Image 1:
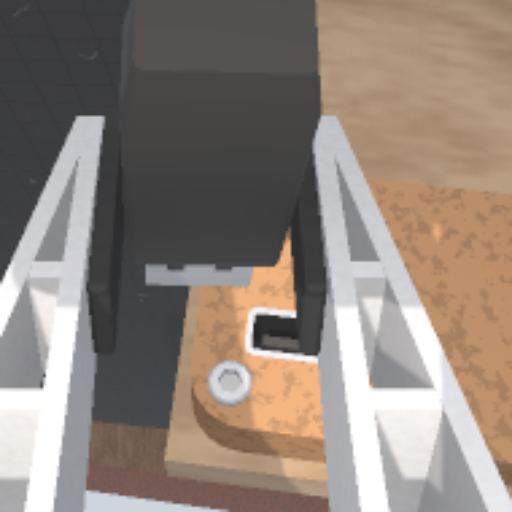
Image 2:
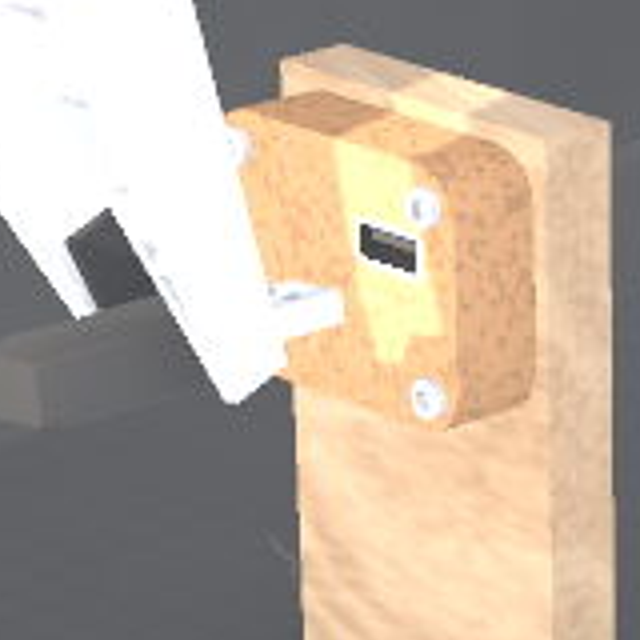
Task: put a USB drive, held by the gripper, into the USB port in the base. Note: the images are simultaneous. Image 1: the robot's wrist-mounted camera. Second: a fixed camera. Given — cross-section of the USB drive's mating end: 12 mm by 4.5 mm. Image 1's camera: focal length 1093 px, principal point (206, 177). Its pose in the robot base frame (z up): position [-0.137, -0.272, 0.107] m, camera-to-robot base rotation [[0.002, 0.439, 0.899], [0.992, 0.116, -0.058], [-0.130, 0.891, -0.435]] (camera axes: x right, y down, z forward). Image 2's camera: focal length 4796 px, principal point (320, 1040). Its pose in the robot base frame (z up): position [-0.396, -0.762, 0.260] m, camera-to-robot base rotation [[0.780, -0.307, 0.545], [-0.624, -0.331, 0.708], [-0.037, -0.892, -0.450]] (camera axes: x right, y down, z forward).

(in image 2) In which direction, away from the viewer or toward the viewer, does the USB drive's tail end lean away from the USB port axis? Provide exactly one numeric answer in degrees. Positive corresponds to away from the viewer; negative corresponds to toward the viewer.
3.2
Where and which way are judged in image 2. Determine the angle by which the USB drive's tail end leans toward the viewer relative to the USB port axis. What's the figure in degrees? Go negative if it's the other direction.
-3.2
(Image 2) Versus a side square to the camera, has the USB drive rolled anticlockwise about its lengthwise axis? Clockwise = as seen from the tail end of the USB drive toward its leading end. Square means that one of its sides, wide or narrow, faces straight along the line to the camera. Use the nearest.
no
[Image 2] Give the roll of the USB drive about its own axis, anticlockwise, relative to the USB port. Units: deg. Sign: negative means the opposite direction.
7.4
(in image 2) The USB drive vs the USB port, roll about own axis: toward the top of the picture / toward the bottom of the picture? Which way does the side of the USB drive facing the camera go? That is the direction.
up
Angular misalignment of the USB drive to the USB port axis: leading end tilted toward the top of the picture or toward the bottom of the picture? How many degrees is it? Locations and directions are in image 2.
0.2° up
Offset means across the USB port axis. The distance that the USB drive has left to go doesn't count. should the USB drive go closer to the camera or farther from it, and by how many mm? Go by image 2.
farther from the camera, 12.8 mm
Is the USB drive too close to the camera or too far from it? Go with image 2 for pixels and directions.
Too close
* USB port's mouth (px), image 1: (299, 336)
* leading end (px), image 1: (197, 268)
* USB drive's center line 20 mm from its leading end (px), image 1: (206, 191)
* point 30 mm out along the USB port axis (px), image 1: (319, 252)
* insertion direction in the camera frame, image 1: [0.00, 0.44, 0.90]
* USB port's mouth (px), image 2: (389, 248)
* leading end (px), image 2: (317, 300)
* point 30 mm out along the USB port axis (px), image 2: (216, 297)
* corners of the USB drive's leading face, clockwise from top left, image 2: (289, 279), (341, 289), (345, 322), (294, 312)
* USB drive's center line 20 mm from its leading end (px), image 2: (193, 336)
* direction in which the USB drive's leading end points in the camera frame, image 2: [0.81, -0.31, 0.50]
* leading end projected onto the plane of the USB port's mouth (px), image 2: (451, 262)
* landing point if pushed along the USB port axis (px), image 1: (199, 331)
